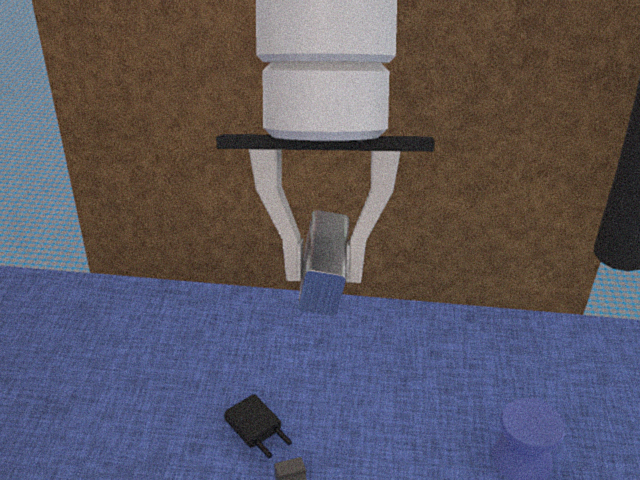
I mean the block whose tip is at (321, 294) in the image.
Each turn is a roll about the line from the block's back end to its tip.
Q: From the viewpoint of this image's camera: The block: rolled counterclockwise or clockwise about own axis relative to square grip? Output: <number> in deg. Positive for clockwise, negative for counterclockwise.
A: 12

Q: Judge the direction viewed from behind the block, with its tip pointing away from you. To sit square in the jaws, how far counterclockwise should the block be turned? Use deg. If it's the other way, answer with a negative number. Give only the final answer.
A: -12
